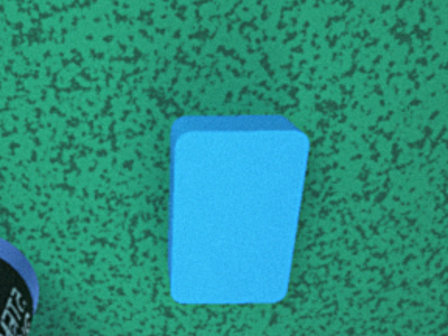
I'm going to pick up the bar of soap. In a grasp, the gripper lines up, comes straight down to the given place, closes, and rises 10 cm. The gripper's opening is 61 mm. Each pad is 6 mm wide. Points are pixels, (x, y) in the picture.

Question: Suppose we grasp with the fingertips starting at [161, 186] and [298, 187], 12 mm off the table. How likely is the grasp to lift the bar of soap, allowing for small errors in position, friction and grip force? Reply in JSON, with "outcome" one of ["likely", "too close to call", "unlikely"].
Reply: {"outcome": "likely"}
